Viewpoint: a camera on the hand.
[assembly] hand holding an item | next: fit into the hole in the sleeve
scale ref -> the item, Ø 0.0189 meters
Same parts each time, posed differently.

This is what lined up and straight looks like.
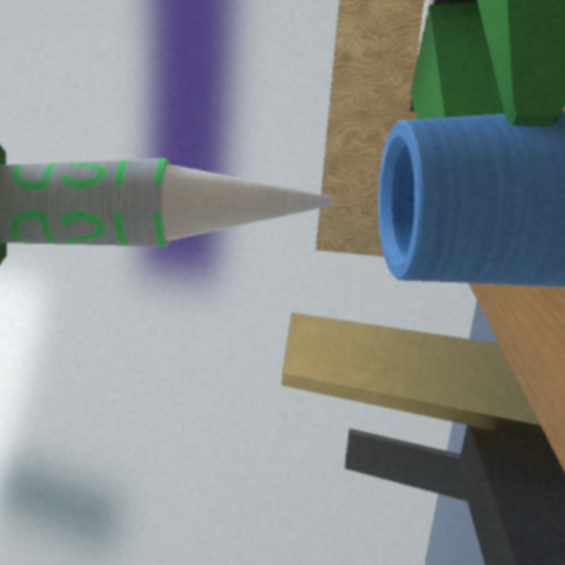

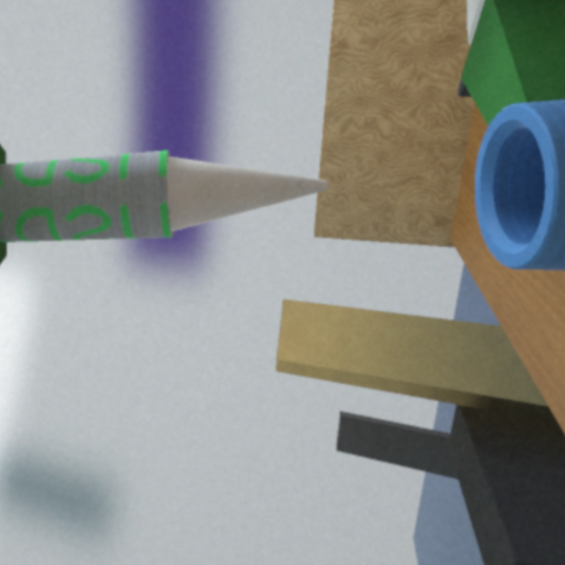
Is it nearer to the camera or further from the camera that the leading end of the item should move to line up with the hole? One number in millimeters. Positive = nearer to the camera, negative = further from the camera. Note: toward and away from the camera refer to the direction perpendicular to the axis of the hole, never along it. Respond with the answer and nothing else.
1.2
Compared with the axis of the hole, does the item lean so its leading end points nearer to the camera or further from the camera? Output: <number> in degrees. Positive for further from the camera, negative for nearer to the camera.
2
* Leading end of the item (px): (326, 185)
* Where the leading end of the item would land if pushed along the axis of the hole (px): (505, 179)

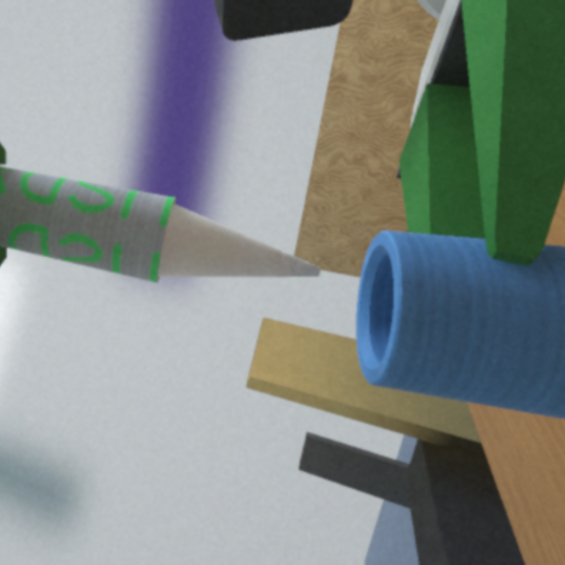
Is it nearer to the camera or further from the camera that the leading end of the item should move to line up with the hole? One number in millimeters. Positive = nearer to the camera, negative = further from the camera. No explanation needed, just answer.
1.6
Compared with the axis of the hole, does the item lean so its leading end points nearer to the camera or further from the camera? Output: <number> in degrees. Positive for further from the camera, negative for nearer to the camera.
3
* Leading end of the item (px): (319, 272)
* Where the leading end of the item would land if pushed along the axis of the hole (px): (374, 278)

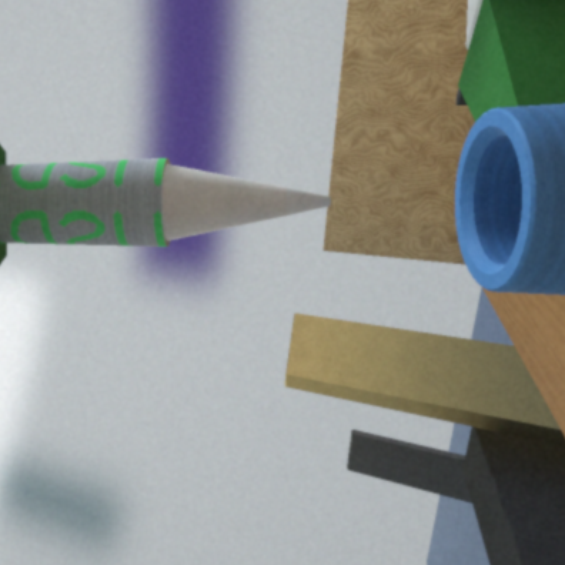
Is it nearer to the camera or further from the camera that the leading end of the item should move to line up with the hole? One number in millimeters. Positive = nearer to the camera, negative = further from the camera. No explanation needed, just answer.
8.8
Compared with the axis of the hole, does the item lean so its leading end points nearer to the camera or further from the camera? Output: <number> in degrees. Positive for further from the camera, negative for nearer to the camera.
0
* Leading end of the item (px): (329, 201)
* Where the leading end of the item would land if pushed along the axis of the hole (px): (466, 200)

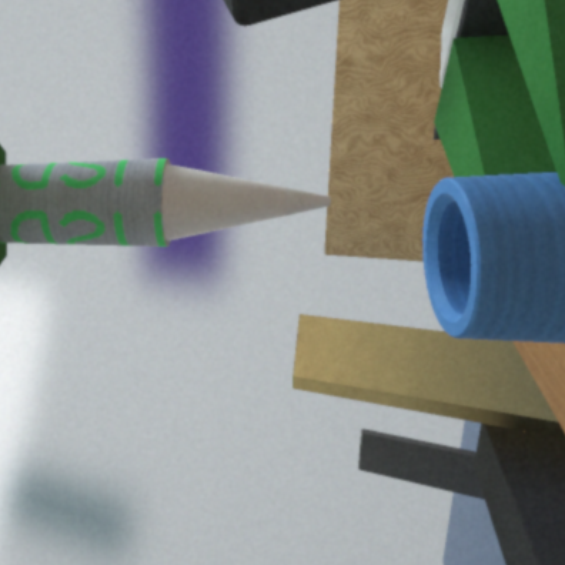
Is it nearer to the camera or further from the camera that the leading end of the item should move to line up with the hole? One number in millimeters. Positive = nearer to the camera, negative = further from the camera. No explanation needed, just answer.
-4.1
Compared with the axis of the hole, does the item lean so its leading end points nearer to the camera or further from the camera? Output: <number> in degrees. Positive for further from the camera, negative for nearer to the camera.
0
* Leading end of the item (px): (329, 201)
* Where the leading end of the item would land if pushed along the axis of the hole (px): (451, 196)

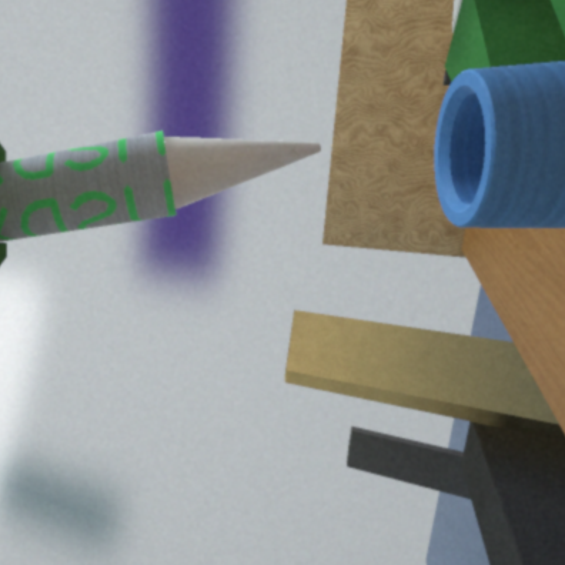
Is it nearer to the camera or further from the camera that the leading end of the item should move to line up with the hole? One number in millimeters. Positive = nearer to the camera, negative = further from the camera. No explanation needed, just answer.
1.2
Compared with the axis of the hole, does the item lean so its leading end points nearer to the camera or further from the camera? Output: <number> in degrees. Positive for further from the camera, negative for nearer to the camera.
7
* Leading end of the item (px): (319, 147)
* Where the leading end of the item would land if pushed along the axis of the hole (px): (457, 141)

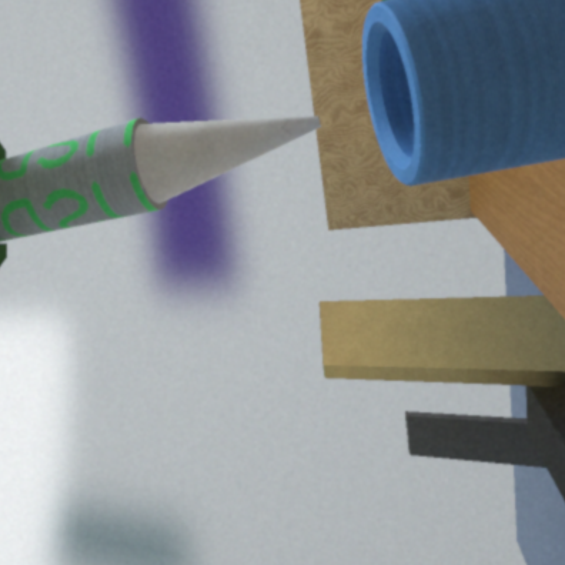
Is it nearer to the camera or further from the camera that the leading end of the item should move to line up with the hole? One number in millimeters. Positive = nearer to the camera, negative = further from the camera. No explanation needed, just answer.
2.2
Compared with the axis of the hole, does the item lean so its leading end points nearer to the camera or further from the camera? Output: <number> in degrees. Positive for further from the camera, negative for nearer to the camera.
-10
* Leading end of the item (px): (319, 121)
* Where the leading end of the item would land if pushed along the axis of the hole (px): (385, 106)

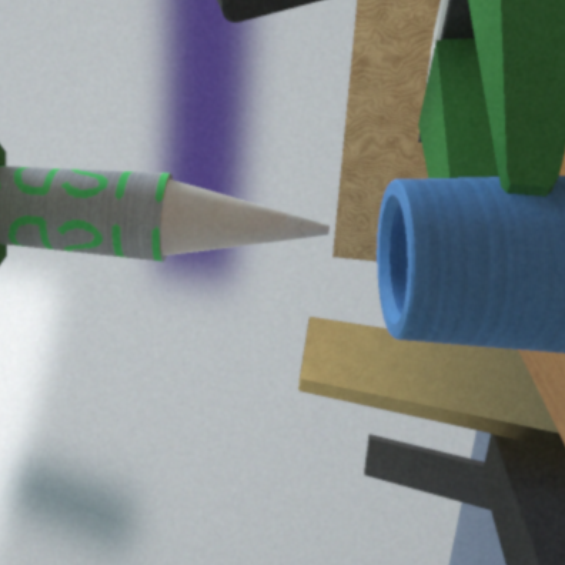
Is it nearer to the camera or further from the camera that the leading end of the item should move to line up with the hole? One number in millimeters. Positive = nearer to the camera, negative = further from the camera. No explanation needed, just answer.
-0.5
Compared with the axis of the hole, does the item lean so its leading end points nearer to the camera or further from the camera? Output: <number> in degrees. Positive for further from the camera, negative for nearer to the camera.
2
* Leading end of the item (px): (328, 230)
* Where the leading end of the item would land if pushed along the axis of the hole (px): (392, 230)
